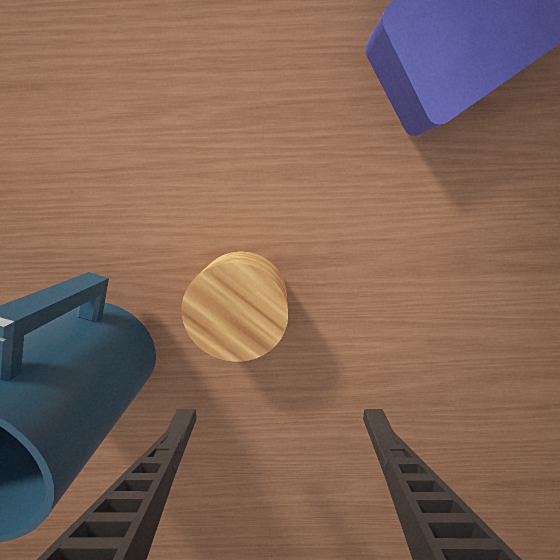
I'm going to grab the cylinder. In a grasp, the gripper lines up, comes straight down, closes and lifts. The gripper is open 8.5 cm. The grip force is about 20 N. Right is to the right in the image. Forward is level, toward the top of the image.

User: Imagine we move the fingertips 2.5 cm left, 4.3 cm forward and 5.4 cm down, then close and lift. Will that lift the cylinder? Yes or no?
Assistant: Yes

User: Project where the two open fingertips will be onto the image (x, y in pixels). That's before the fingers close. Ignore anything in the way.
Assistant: [176, 298] and [306, 298]

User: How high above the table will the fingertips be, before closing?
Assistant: 0.9 cm
